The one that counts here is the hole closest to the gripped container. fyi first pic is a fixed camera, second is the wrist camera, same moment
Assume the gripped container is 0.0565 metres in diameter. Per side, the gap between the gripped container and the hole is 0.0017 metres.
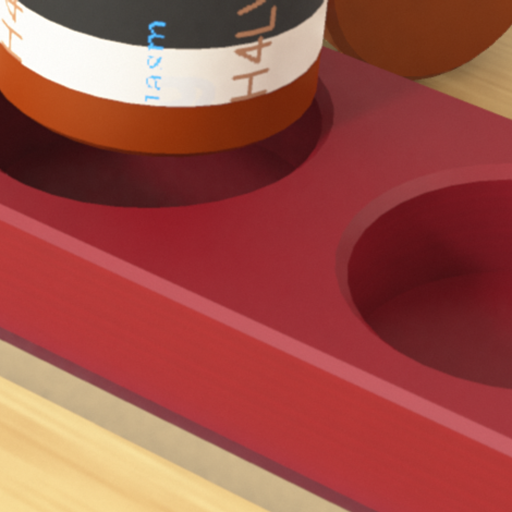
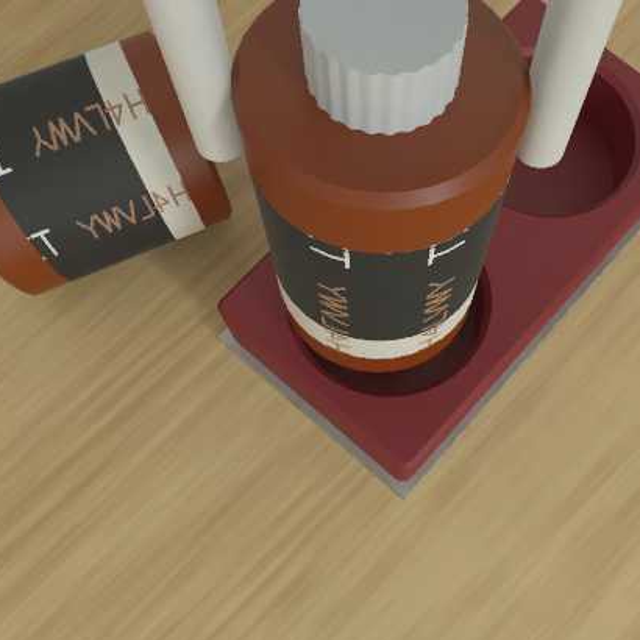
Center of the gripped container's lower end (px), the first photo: [154, 76]
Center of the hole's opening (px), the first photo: [150, 107]
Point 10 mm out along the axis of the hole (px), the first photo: [149, 57]
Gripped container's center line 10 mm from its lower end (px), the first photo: [158, 25]
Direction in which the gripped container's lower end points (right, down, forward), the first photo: [-0.15, 0.80, 0.58]
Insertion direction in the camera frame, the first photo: [-0.07, 0.81, 0.59]
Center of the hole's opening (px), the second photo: [388, 297]
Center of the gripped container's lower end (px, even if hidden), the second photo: [377, 288]
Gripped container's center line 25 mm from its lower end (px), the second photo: [378, 236]
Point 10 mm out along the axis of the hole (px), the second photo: [389, 281]
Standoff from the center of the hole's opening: 4.3 mm
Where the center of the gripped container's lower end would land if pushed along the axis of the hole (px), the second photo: [377, 294]
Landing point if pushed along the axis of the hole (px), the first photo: [155, 97]
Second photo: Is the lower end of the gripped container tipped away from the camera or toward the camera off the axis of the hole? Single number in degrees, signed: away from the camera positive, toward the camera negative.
-4
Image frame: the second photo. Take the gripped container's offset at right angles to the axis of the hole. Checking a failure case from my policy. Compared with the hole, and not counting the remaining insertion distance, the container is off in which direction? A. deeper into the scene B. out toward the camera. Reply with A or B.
A
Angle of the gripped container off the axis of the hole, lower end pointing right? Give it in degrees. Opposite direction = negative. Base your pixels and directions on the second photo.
-1
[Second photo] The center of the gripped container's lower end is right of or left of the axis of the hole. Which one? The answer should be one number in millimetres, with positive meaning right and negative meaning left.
-3.6
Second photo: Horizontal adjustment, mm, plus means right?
3.6 mm
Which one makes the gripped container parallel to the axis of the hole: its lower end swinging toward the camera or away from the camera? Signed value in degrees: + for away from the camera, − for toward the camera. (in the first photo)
-1
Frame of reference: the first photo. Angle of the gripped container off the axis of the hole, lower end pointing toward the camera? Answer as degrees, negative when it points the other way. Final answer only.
-1
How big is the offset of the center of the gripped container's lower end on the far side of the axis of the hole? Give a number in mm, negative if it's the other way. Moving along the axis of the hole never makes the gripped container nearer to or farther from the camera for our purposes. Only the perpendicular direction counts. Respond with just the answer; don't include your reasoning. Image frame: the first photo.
3.6
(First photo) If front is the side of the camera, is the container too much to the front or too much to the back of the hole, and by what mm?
Too much to the back, 3.6 mm.
